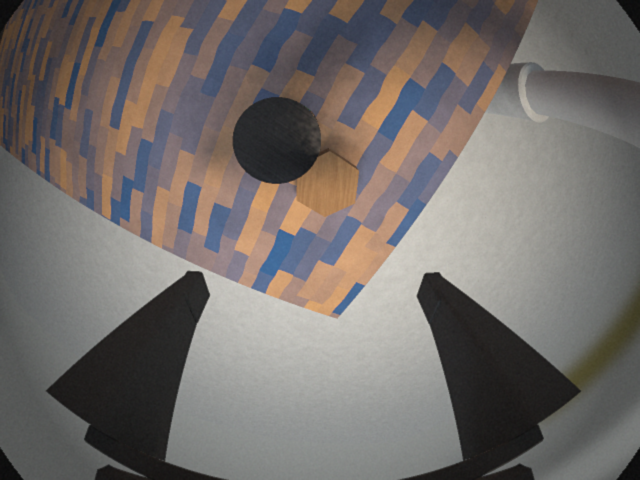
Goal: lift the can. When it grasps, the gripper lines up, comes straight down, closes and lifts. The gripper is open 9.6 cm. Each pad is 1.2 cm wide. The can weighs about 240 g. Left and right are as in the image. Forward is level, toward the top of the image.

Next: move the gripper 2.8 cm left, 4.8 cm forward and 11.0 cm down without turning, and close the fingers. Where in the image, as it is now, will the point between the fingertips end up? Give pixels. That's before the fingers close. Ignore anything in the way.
(276, 139)

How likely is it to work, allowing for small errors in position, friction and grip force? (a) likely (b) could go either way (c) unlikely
a
